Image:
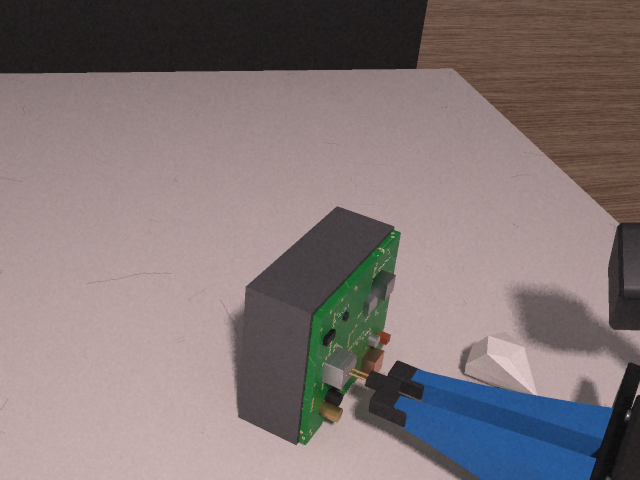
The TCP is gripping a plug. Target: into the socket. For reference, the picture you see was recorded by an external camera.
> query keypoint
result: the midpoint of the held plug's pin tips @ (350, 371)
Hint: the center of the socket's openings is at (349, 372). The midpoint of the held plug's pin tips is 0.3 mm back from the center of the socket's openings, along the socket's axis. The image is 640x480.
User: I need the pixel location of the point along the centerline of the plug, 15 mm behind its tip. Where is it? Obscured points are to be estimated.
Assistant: (385, 384)
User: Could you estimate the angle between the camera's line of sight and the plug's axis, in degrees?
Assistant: 79.6
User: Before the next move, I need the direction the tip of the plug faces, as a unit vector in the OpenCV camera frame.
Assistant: [-0.91, -0.32, 0.27]
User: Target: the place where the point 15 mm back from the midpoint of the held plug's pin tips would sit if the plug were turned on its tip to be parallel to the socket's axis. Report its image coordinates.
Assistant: (384, 385)
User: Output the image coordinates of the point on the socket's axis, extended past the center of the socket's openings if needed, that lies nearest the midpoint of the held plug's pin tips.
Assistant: (349, 372)
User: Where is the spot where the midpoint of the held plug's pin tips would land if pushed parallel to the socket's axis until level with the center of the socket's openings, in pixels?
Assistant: (349, 370)
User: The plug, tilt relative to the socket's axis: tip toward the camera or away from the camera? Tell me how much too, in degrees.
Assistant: 5.1° toward
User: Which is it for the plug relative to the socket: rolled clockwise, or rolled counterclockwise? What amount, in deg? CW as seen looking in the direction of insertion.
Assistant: Hard to tell from this view: somewhere between 40.0° clockwise and 12.0° counterclockwise. A closer look or another angle would help.
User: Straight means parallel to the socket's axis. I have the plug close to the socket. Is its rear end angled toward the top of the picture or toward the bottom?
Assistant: Top
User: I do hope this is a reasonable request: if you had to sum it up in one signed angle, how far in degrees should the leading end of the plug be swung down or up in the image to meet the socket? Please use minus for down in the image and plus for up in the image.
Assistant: +1.9°
